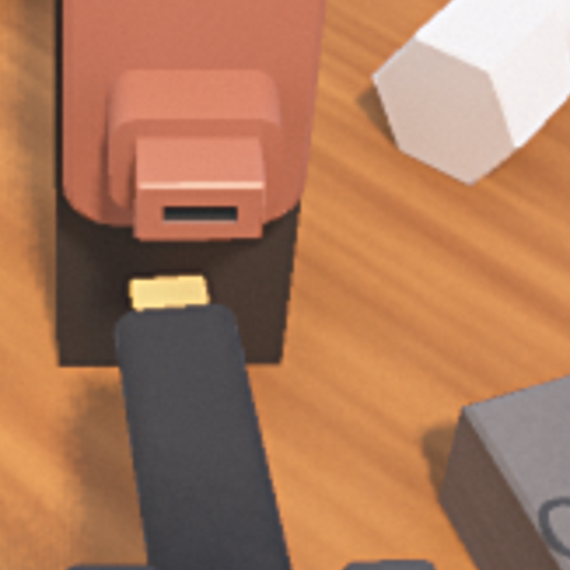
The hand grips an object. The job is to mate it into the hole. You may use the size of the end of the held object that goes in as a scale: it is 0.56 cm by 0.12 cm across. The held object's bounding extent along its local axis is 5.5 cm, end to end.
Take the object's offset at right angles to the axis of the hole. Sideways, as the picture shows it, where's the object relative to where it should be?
Too far left
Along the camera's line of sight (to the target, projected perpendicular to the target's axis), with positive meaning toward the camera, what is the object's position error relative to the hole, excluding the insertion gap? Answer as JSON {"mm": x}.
{"mm": 2}
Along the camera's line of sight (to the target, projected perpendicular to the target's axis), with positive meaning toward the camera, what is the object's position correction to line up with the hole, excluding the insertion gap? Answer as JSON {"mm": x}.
{"mm": -2}
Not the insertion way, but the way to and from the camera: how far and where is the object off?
2 mm too close to the camera
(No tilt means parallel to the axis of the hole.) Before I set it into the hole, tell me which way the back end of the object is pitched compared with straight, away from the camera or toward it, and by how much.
Toward the camera by 3°
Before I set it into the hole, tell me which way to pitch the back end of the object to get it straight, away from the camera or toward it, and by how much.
Away from the camera by 3°
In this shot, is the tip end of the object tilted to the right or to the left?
It's tilted to the left.
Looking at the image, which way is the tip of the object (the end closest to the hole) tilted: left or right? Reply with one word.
left
